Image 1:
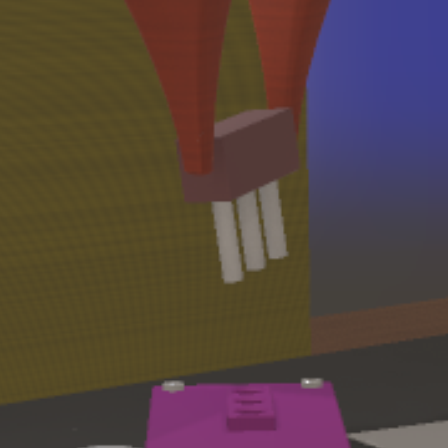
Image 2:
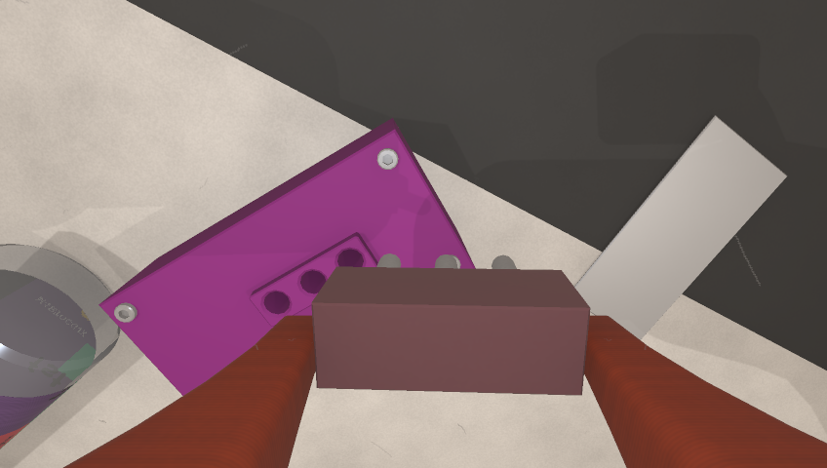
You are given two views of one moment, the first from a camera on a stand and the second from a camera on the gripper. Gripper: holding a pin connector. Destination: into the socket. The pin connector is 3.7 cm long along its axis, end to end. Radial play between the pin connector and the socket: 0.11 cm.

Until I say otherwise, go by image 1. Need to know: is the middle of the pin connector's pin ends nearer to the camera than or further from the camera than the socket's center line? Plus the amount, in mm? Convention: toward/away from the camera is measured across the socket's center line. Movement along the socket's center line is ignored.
further, 36 mm
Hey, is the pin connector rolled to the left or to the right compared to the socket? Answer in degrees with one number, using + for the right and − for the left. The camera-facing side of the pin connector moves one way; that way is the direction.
-30
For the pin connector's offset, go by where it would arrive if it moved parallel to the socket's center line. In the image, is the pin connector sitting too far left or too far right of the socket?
Right
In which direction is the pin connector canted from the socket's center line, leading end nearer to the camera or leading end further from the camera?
further
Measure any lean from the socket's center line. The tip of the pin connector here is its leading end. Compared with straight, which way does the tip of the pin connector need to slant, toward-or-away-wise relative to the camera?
Toward the camera
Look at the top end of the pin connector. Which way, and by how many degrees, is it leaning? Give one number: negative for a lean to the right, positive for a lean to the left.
+7°
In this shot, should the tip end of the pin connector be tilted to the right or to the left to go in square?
It should be tilted to the left.
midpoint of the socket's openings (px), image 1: (249, 400)
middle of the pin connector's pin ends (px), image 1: (256, 268)
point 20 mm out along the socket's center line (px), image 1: (248, 317)
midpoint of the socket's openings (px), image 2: (313, 283)
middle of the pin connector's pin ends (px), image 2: (446, 264)
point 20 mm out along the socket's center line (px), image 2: (300, 319)
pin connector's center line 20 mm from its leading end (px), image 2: (446, 301)
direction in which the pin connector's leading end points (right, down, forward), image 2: [0.05, -0.24, 0.97]
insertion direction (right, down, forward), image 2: [-0.07, -0.32, 0.95]
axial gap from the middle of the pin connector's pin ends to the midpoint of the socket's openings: 27 mm
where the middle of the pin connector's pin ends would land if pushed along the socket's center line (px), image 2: (433, 226)
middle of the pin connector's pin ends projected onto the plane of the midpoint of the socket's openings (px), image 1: (258, 372)
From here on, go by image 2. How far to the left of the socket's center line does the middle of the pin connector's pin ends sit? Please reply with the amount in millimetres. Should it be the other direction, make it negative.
-31
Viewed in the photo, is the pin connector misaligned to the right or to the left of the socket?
Right
